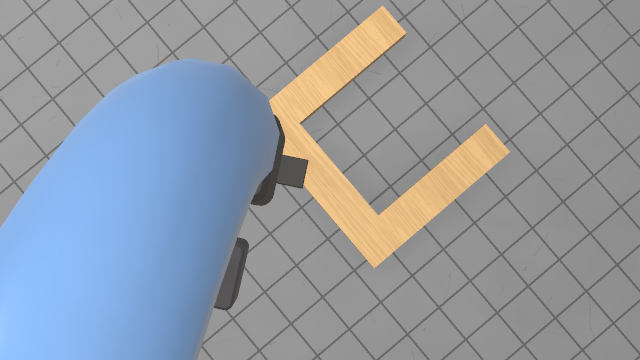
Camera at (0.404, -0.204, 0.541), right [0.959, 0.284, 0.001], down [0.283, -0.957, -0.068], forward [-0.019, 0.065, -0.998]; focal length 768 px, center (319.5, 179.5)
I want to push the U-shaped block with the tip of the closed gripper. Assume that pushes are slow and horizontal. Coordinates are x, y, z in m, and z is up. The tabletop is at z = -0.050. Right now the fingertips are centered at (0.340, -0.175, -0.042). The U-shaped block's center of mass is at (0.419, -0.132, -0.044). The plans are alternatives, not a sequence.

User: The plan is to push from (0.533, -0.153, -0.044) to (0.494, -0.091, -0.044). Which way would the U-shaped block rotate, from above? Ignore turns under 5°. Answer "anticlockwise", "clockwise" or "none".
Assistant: anticlockwise

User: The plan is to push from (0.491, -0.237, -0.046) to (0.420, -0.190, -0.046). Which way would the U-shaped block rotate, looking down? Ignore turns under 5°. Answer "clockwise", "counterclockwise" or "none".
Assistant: clockwise

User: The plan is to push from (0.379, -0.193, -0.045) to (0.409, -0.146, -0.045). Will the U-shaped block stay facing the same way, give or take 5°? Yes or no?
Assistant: Yes

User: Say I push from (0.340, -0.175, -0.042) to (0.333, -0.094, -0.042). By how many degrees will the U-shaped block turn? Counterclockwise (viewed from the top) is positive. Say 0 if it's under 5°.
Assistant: -19

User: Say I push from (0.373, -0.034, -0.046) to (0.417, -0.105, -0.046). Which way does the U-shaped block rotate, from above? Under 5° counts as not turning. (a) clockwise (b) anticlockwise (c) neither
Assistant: a

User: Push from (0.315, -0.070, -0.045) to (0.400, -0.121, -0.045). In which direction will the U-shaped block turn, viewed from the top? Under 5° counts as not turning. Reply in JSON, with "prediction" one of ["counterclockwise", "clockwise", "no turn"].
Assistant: {"prediction": "no turn"}

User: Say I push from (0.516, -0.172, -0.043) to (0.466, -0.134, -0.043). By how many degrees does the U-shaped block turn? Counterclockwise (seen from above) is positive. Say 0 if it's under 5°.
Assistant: 9

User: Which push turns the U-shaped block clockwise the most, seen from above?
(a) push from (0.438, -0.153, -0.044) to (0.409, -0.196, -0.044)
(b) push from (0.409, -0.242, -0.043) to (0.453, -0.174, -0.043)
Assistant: (a)

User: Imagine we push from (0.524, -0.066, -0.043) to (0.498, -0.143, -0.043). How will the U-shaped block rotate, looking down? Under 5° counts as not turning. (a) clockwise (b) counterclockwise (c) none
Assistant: a

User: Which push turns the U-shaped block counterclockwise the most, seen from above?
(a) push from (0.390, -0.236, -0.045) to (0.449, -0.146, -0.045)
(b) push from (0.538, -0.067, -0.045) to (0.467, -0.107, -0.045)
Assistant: (a)
